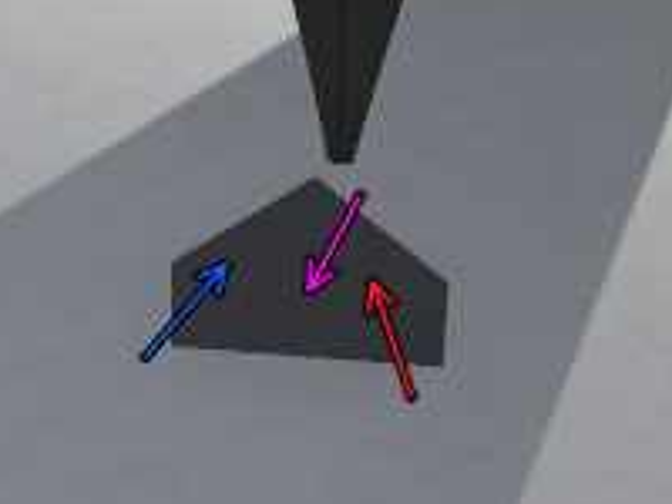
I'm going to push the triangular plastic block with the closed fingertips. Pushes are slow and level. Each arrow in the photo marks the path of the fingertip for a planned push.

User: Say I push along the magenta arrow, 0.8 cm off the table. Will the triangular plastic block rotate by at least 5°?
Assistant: Yes.
